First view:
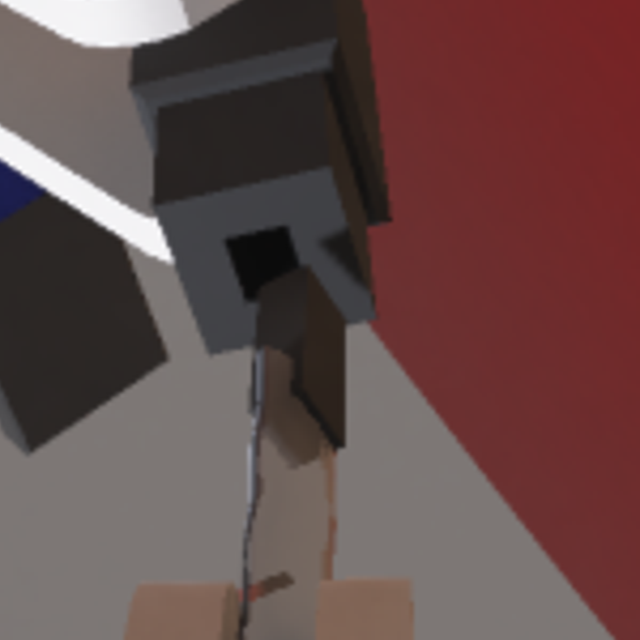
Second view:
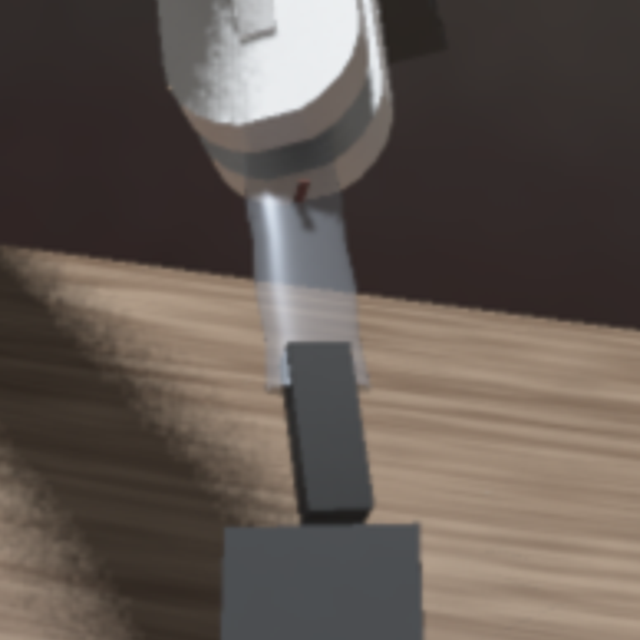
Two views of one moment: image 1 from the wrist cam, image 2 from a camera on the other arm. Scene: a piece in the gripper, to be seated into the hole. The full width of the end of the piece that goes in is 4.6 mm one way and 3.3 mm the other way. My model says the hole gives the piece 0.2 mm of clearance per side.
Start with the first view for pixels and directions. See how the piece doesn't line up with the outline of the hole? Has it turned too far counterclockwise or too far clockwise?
counterclockwise
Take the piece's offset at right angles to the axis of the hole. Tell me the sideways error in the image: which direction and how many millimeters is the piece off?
Right, 2.1 mm
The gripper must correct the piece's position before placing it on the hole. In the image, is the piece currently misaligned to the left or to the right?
To the right
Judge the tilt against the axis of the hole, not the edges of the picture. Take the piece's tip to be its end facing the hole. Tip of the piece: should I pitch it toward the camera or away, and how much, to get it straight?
Toward, 7°
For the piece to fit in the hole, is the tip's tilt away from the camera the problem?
Yes
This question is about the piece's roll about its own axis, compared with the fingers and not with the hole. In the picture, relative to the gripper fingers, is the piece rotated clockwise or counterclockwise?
It's rotated counterclockwise.
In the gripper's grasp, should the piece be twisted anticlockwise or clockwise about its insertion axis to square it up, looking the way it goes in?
Clockwise
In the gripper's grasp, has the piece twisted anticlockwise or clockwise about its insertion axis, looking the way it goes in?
Anticlockwise
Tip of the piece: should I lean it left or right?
Left.
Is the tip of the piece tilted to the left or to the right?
The tip is tilted to the right.
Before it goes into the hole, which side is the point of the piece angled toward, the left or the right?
It's angled toward the right.
